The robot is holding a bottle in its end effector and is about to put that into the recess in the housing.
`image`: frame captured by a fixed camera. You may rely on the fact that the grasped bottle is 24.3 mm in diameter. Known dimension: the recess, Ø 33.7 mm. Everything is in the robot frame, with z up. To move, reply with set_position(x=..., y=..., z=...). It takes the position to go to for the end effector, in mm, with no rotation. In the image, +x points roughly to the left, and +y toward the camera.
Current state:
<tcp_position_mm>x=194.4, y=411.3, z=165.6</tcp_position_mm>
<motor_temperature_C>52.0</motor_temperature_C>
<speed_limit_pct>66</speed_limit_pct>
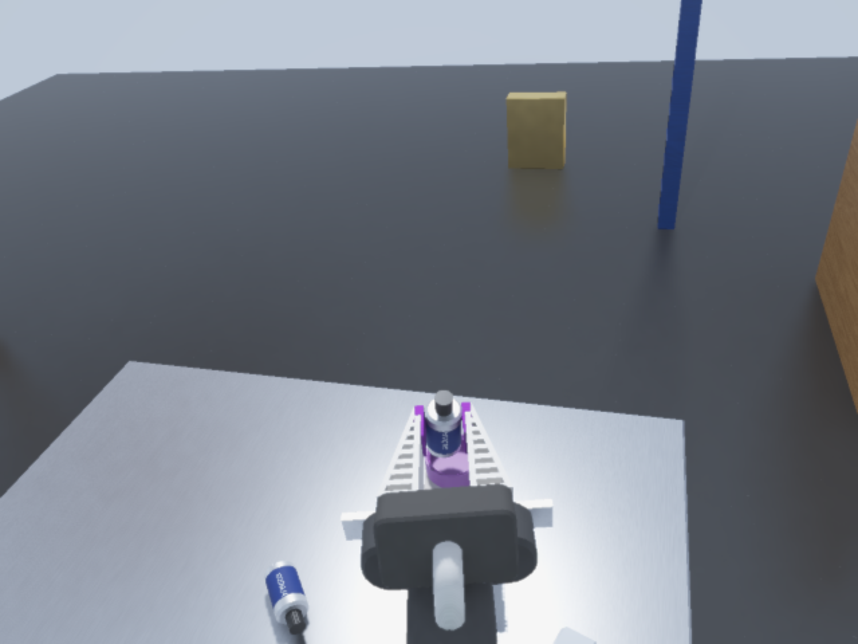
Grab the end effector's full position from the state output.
x=194.4, y=411.3, z=165.6
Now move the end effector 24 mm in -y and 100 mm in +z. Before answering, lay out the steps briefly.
Now at x=194.4, y=411.3, z=165.6
Move by x=0.0, y=-24.0, z=100.0
x: 194.4 + 0.0 = 194.4
y: 411.3 - 24.0 = 387.3
z: 165.6 + 100.0 = 265.6
Answer: set_position(x=194.4, y=387.3, z=265.6)
